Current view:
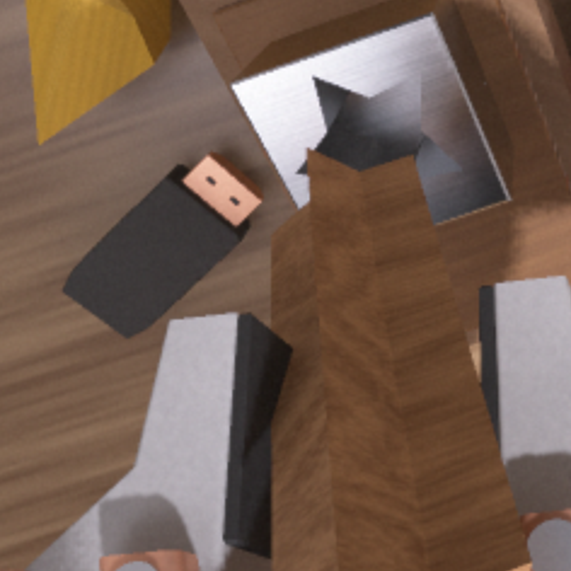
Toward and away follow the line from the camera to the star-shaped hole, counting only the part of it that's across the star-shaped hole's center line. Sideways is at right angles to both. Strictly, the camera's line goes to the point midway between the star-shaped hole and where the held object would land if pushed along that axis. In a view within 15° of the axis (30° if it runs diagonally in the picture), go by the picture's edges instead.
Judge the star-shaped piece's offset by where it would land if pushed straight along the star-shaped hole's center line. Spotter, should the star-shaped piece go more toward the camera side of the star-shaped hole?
No
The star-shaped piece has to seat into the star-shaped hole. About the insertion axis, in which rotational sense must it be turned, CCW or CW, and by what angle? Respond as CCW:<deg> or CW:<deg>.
CCW:11
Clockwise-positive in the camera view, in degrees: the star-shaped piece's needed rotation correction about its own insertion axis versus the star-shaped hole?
-11°
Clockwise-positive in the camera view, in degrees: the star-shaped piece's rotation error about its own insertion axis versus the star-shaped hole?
11°
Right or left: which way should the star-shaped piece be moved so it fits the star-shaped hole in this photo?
left
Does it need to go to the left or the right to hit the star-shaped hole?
left
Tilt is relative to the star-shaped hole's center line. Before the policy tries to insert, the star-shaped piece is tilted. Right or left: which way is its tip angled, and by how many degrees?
Left, 12 degrees
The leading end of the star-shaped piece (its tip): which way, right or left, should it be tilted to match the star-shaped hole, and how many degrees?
Right, 12°
